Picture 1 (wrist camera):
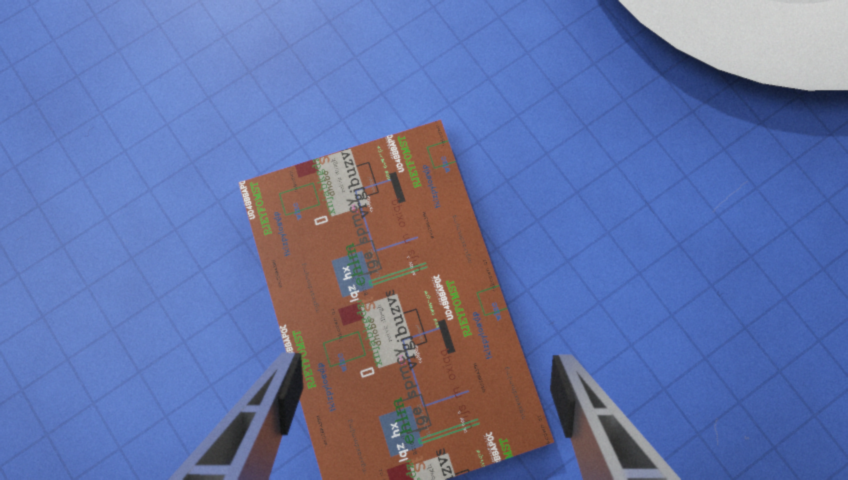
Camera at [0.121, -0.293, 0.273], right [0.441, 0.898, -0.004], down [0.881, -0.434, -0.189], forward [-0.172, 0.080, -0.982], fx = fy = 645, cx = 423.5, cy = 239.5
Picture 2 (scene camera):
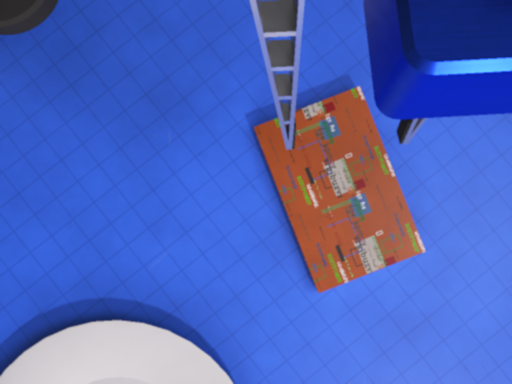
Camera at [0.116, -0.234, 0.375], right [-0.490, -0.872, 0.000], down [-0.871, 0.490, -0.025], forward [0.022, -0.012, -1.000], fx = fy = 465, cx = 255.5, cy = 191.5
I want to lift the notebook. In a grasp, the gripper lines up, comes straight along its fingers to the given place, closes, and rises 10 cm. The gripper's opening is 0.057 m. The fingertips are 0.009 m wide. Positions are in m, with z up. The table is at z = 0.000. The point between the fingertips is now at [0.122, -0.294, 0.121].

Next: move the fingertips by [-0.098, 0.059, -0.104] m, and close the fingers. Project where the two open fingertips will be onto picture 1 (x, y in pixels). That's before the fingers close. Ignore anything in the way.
[382, 92] and [518, 93]

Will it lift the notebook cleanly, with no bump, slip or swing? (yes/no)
no

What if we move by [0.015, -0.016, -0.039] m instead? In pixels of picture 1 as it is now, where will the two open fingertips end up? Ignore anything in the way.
[299, 442] and [501, 444]

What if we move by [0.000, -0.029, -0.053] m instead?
[249, 411] and [435, 412]
